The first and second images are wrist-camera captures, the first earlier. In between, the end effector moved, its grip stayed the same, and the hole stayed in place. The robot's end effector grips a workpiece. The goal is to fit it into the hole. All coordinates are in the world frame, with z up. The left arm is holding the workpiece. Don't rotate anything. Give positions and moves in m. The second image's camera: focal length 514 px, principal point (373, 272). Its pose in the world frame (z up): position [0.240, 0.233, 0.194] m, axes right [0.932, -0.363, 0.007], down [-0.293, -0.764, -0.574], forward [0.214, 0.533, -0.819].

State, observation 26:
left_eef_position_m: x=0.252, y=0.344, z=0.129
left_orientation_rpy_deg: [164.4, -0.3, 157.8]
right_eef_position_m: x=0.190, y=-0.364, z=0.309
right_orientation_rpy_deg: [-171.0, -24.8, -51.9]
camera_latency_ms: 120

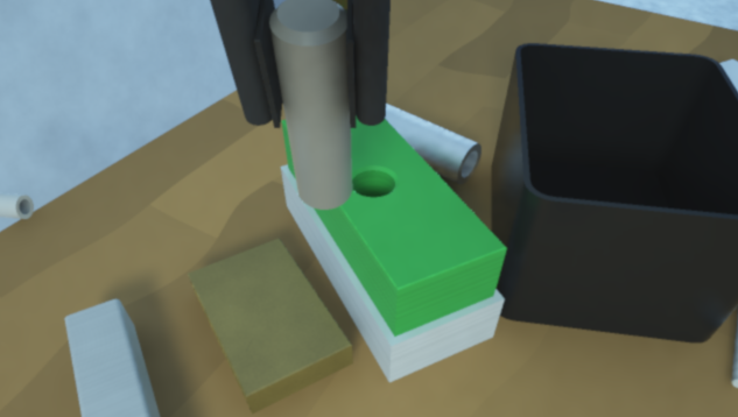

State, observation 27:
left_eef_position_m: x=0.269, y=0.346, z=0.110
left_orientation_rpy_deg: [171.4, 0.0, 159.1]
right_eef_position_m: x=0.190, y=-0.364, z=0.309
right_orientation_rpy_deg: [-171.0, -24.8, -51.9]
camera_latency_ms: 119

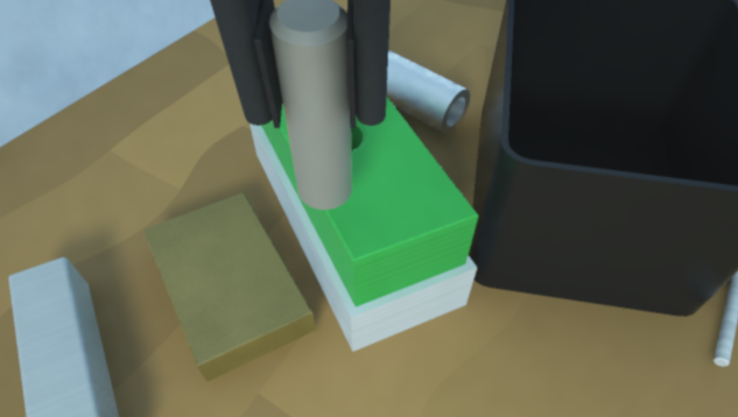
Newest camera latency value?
119 ms

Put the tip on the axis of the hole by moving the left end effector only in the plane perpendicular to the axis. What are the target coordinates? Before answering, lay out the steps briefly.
Now at x=0.269, y=0.346, z=0.110
Move by x=0.018, y=0.040, z=0.000
x: 0.269 + 0.018 = 0.287
y: 0.346 + 0.040 = 0.386
z: 0.110 + 0.000 = 0.110
So: x=0.287, y=0.386, z=0.110

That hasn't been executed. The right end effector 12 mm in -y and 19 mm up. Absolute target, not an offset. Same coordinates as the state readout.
x=0.190, y=-0.376, z=0.328
